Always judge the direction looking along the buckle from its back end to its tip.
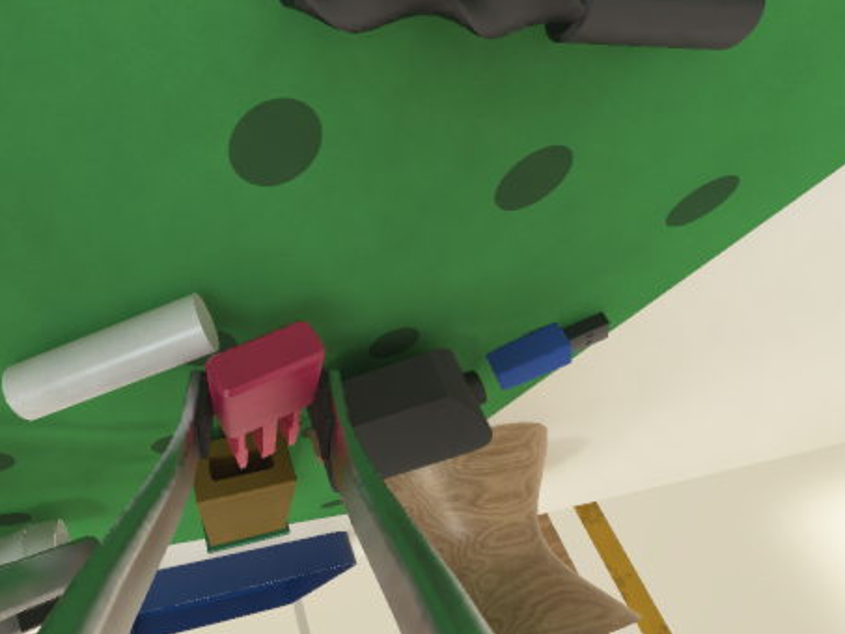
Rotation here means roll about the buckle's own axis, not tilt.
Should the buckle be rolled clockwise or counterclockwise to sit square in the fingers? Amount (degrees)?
Clockwise, 26 degrees
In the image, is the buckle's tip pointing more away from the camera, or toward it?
Away
